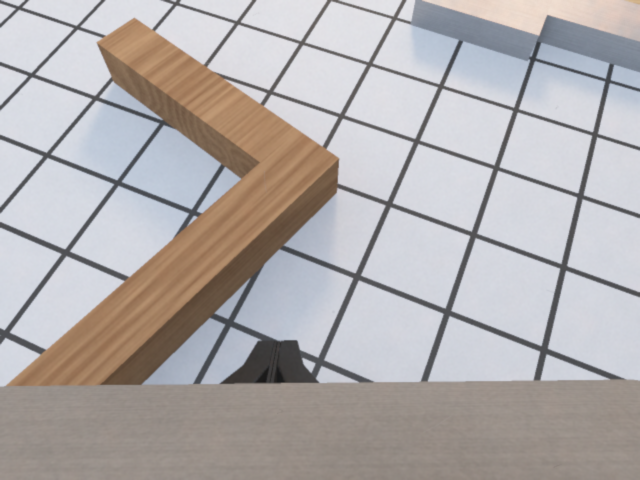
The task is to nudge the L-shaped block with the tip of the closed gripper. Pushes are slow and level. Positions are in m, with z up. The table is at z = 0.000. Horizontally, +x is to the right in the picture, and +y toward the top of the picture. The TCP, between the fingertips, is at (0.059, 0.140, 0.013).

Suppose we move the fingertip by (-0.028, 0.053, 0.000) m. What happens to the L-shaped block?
It slides along with almost no turn.
